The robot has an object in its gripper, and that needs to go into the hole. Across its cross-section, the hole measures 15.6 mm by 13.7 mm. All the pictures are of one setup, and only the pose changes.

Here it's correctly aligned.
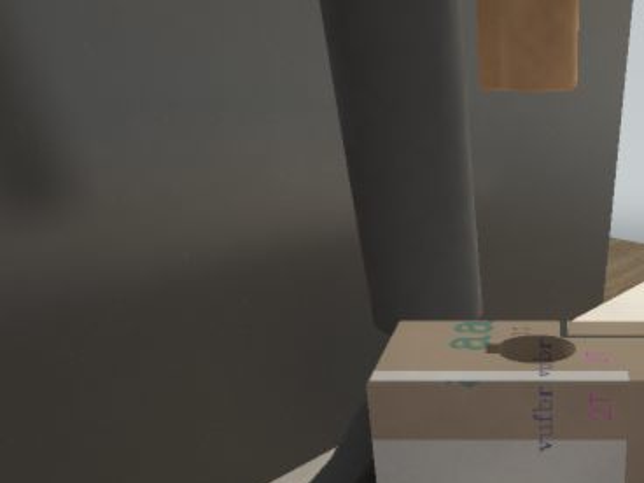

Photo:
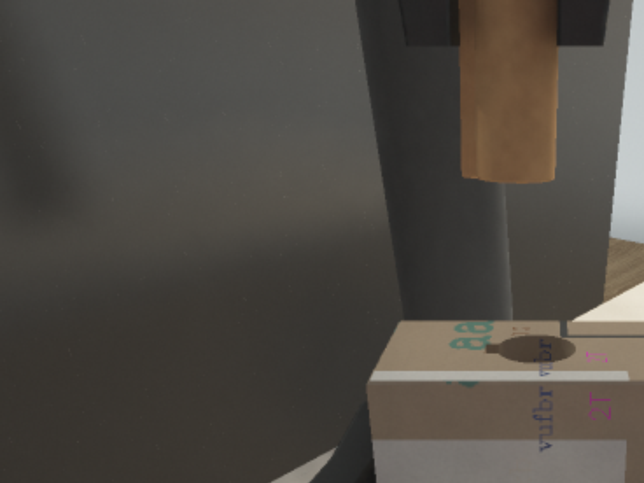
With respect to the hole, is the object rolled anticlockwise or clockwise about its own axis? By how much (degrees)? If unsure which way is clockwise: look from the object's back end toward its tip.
4° clockwise

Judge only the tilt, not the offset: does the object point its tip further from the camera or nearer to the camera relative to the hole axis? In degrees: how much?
2° nearer

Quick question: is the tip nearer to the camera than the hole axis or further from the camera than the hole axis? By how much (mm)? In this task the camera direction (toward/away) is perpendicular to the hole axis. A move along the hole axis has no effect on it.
0 mm
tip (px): (515, 178)

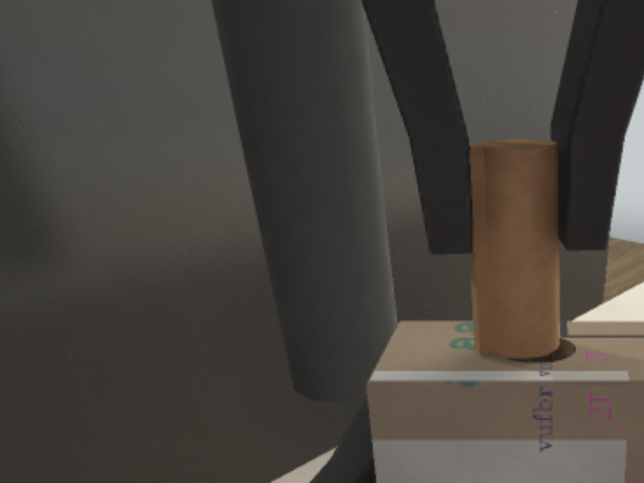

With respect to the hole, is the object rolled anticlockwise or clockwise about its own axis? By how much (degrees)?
20° anticlockwise

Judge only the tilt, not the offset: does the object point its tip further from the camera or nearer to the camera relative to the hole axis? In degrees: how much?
0°

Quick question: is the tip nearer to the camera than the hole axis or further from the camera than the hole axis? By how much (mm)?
0 mm
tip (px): (522, 346)

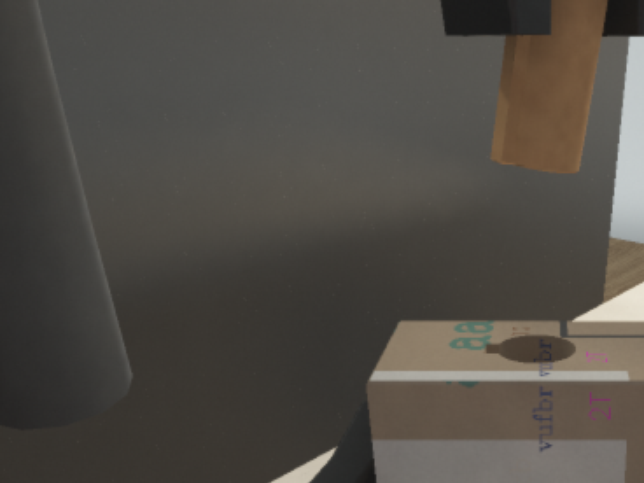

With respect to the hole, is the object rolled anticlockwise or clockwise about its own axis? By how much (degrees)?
33° anticlockwise

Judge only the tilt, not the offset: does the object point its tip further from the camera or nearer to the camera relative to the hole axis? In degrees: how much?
1° nearer

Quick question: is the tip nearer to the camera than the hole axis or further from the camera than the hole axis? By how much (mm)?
2 mm further
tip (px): (540, 166)

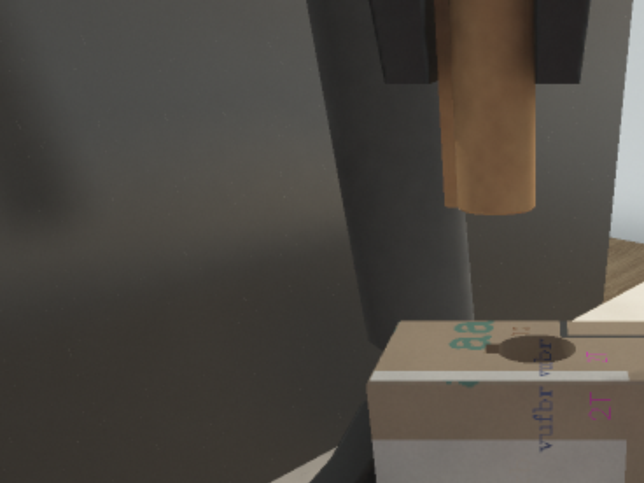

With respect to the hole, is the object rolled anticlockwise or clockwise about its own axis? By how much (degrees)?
13° clockwise

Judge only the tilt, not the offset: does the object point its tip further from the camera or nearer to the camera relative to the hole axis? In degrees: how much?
0°

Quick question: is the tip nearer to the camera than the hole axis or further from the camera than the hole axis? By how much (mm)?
1 mm further
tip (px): (496, 207)

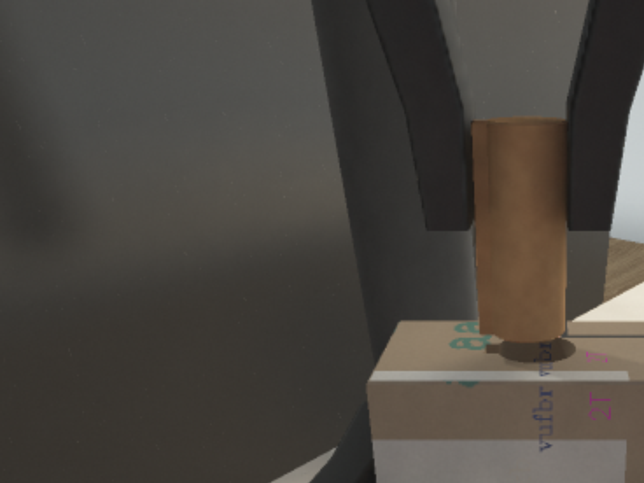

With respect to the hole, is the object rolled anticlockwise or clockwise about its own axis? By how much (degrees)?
7° anticlockwise

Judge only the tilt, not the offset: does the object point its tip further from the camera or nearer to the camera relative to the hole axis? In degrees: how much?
0°

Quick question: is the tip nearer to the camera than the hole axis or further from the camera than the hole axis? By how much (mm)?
2 mm nearer
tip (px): (528, 330)

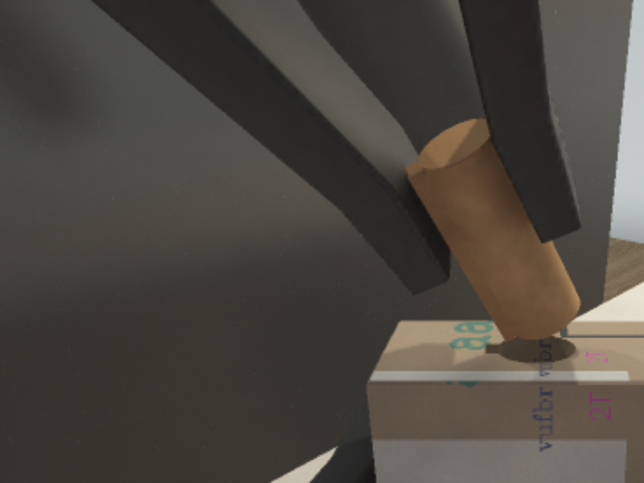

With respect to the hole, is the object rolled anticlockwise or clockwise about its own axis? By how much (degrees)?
16° anticlockwise

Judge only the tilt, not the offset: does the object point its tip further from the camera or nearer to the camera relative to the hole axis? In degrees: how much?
21° further

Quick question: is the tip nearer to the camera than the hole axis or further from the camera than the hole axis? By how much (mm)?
0 mm
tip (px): (546, 314)

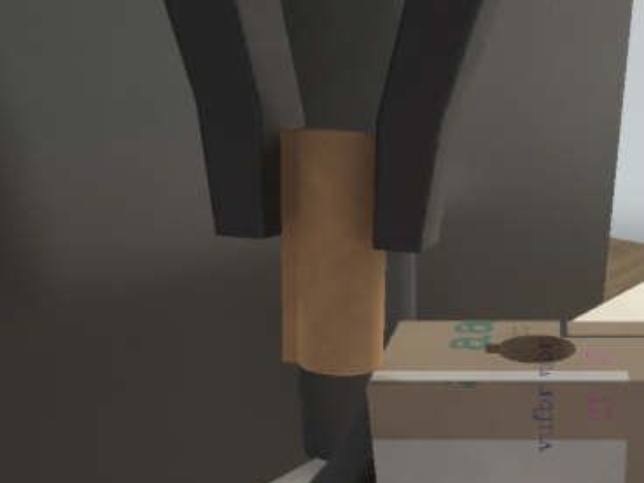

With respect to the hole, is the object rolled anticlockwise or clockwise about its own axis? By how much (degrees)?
0°

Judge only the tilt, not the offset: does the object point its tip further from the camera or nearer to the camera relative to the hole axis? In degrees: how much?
7° nearer

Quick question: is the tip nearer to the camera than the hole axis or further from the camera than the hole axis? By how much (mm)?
12 mm nearer
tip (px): (340, 364)
